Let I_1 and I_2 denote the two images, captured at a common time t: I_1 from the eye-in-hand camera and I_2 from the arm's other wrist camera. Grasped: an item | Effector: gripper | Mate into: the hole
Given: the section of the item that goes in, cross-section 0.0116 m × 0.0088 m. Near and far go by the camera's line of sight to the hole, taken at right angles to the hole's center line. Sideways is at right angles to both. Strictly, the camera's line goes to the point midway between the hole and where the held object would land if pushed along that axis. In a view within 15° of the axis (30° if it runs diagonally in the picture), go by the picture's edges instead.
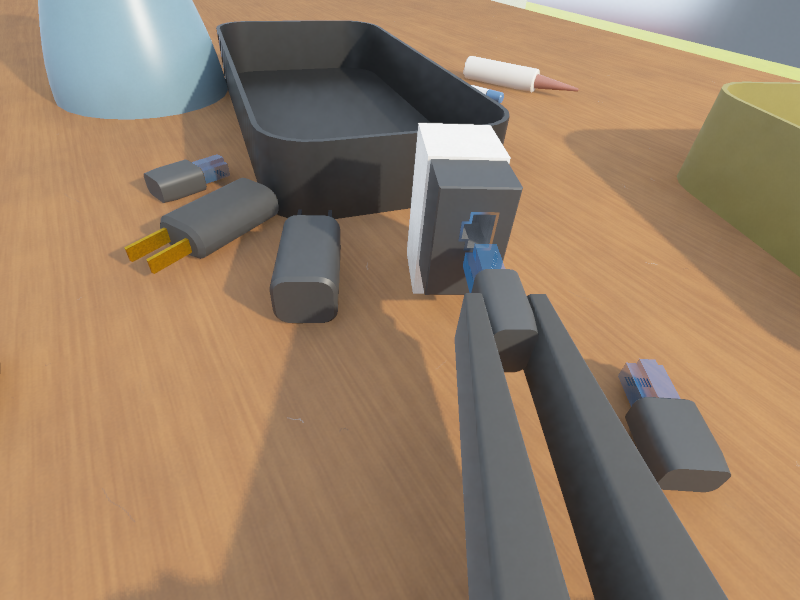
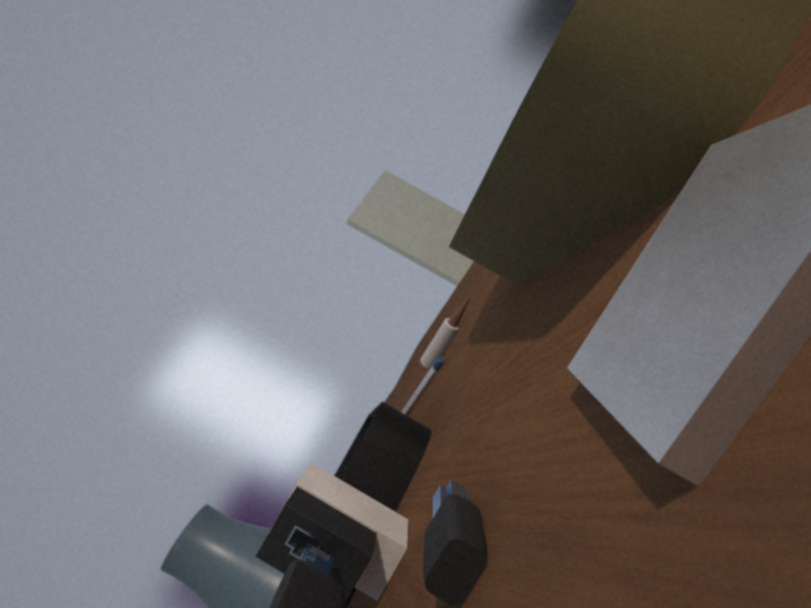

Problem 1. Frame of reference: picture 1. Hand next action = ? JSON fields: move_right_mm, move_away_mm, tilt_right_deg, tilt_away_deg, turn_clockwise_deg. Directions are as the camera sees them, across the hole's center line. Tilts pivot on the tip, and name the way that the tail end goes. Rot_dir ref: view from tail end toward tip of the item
{"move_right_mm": 2.7, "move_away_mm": -6.2, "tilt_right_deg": 2, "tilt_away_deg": -1, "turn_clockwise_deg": 0}

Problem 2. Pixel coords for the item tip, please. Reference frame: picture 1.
(481, 258)

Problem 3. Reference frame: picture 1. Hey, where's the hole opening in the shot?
(481, 231)

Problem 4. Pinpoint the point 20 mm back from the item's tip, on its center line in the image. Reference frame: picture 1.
(495, 304)

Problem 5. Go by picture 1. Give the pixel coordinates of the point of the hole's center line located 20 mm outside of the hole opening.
(496, 272)

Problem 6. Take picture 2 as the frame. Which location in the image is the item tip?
(317, 557)

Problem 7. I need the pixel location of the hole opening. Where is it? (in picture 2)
(304, 543)

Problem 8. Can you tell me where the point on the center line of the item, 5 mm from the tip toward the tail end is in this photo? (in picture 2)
(314, 565)

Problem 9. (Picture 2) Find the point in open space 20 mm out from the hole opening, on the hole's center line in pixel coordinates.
(290, 572)

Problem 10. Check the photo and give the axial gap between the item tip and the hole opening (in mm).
5

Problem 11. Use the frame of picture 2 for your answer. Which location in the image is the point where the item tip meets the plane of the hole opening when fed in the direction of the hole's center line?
(319, 551)

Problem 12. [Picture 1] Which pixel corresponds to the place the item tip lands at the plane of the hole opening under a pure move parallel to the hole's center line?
(478, 250)
